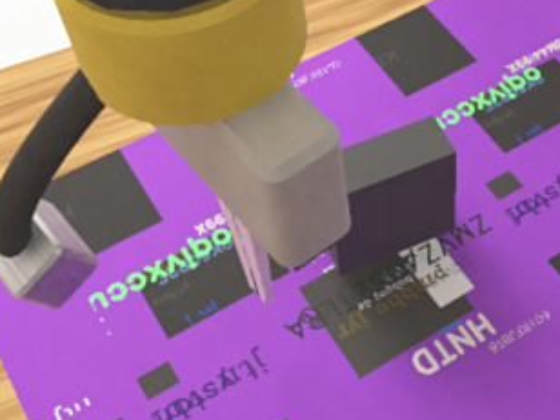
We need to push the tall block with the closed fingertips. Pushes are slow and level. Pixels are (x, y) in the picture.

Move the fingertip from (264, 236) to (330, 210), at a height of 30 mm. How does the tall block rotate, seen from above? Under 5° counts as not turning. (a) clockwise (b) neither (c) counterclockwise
b
